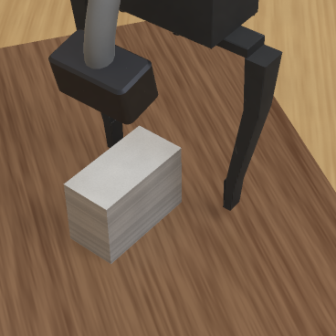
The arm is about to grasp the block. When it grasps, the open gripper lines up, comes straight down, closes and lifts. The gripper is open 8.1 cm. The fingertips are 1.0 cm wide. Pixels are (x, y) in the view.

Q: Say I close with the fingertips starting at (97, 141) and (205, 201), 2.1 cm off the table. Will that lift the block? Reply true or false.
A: true
